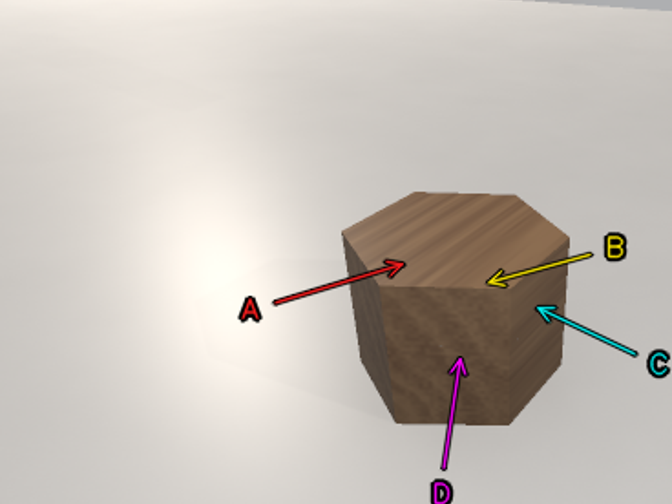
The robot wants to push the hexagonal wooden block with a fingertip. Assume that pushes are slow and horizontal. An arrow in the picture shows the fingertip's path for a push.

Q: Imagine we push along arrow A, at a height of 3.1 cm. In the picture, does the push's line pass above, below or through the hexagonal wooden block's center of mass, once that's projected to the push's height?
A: Above it

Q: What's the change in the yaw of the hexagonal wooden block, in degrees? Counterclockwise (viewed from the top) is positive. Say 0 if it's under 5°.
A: -24
